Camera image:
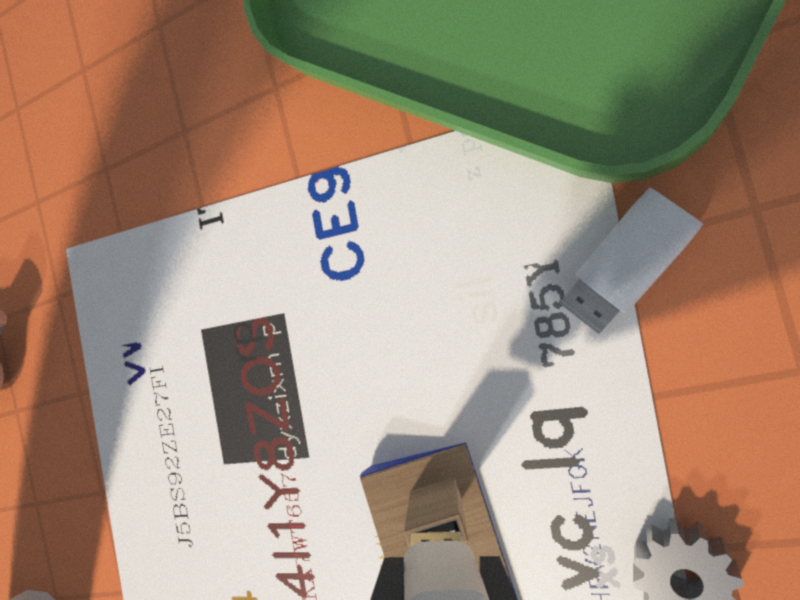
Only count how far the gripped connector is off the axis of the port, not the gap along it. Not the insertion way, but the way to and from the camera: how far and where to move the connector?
1.1 mm farther from the camera

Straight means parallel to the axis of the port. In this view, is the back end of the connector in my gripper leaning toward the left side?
No

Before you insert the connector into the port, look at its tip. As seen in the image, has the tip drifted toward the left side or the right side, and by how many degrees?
The left side, 3 degrees

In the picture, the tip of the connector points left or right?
left

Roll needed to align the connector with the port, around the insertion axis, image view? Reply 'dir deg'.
ccw 16
